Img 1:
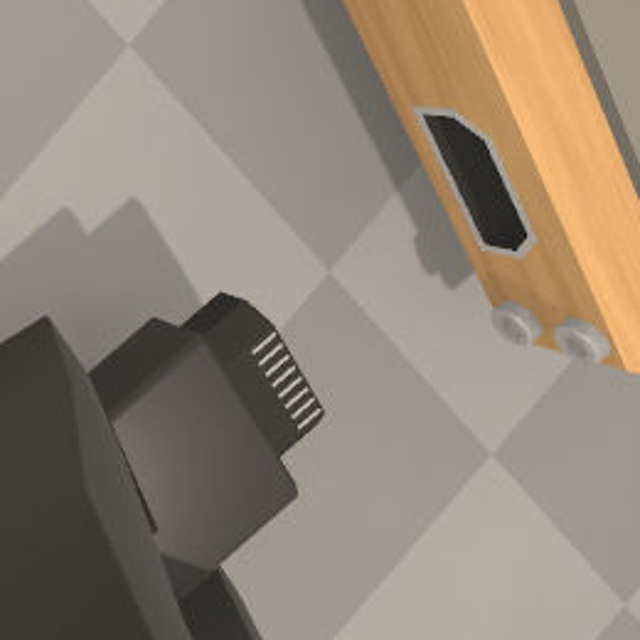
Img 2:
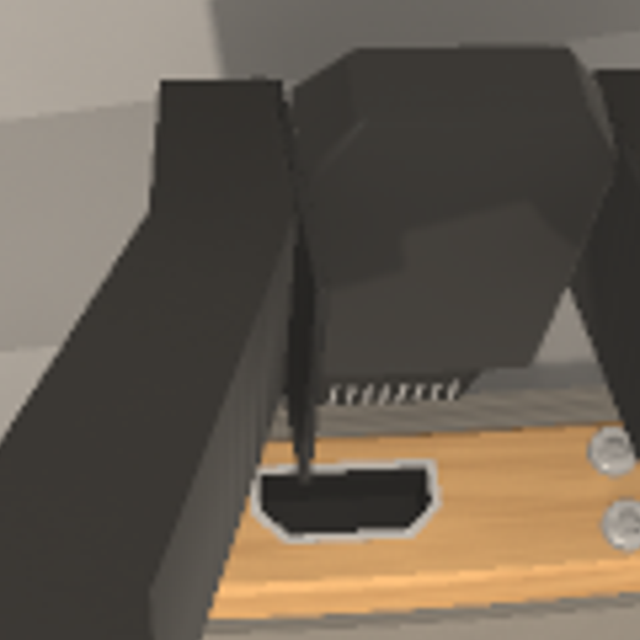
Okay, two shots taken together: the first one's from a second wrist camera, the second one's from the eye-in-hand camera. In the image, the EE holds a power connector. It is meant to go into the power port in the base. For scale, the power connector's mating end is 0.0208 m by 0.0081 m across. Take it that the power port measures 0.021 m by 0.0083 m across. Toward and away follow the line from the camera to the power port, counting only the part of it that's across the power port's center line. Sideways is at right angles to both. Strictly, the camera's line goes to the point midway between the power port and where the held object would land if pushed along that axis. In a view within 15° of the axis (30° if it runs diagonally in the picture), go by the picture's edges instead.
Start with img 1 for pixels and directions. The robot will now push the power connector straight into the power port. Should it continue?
Yes. It's lined up and straight, so guide it straight in.
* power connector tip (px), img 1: (279, 360)
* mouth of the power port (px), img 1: (480, 184)
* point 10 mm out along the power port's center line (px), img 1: (419, 238)
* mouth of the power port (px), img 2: (346, 501)
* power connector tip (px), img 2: (385, 369)
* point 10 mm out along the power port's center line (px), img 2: (357, 465)
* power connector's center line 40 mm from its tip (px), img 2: (451, 140)
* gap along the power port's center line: 32.9 mm
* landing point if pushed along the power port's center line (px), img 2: (345, 501)
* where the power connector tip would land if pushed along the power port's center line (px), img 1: (480, 185)
